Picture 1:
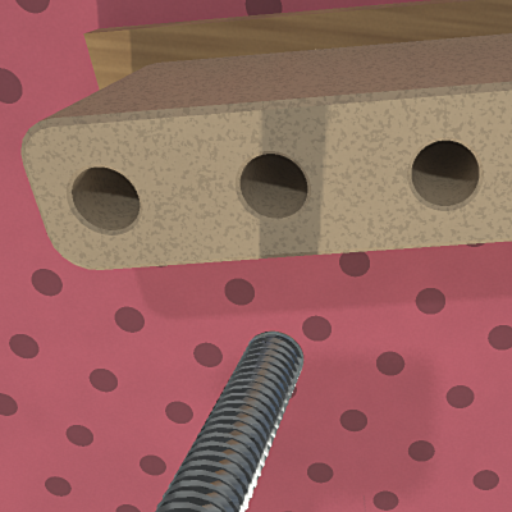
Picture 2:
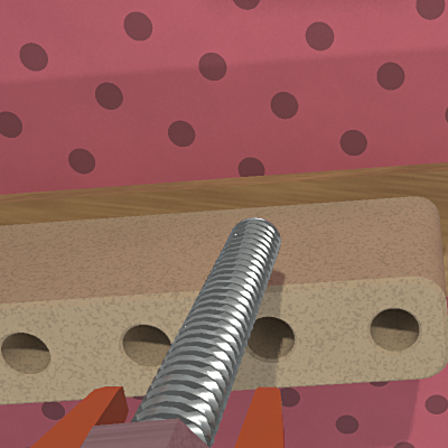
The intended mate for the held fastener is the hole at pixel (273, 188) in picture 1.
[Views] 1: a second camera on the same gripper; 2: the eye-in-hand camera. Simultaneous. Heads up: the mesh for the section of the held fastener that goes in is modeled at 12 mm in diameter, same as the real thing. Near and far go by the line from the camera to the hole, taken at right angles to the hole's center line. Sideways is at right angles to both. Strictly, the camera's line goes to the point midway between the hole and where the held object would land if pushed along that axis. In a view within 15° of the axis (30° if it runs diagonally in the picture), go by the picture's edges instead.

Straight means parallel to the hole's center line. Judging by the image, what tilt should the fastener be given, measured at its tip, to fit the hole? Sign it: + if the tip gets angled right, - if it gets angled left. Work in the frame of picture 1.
-3°

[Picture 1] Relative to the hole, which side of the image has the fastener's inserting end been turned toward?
Right

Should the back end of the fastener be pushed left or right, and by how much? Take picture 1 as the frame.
Right, 3°

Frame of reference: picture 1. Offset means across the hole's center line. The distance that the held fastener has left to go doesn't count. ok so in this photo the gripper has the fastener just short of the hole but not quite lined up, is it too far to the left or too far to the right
too far to the right

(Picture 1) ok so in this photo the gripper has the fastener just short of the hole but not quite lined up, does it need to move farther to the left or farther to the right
farther to the left

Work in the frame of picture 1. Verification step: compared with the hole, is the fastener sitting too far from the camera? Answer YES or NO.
YES

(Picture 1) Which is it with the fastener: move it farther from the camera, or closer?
Move it closer to the camera, 29.5 mm.
